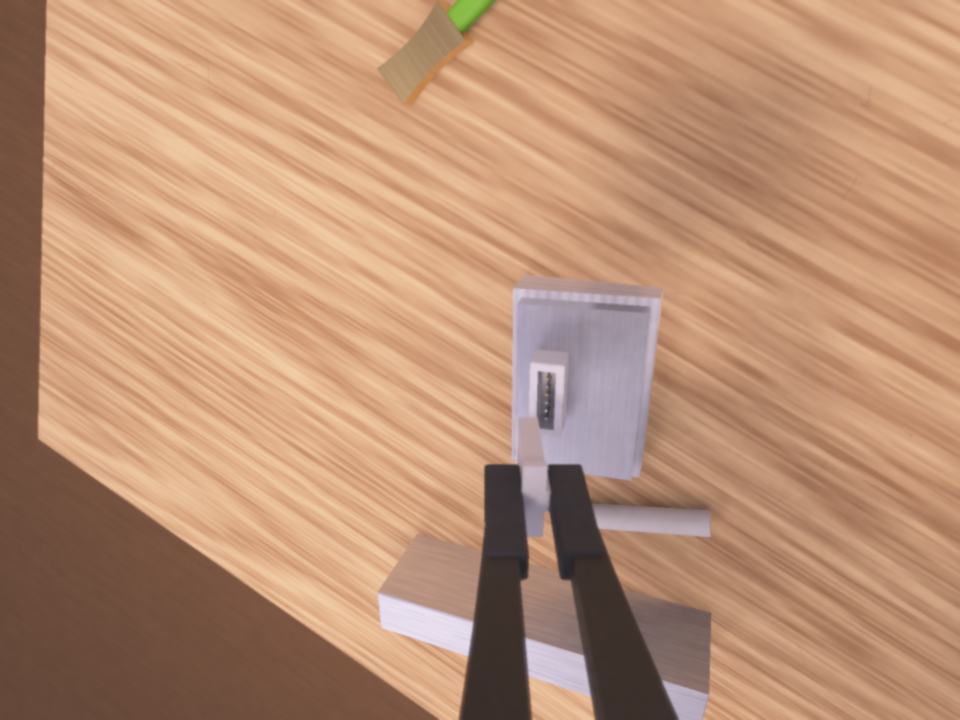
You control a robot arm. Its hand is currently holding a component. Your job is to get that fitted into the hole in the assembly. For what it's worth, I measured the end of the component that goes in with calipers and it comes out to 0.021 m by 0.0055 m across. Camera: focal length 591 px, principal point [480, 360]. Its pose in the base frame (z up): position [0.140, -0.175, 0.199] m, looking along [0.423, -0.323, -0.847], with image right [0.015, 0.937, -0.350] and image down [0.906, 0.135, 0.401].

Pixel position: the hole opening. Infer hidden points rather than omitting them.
[545, 401]

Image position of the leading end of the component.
[526, 448]

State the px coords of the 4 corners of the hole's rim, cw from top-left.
[537, 370], [556, 372], [553, 430], [535, 428]

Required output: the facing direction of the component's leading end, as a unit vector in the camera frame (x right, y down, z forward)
[0.00, -0.43, 0.90]

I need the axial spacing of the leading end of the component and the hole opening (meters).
0.0263 m

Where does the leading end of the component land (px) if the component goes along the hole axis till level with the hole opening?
[541, 404]

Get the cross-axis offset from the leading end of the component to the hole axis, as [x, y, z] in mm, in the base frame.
[-1.6, 1.3, -0.1]

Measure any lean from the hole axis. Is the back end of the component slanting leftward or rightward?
It slants rightward.

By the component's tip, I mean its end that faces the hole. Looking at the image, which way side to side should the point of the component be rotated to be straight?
Right

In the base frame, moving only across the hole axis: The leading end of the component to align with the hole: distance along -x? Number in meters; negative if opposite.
0.0016

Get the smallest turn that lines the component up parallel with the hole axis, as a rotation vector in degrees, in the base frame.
[15, 0, 0]

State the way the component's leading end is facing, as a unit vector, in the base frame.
[-0.01, -0.35, -0.94]

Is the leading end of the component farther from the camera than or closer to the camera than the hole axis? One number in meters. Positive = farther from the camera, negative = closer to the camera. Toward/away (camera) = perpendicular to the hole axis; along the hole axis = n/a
0.0018

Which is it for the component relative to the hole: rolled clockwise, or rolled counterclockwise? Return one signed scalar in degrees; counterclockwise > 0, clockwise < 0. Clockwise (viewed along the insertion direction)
-1

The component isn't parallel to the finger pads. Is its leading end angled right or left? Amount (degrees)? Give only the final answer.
0°
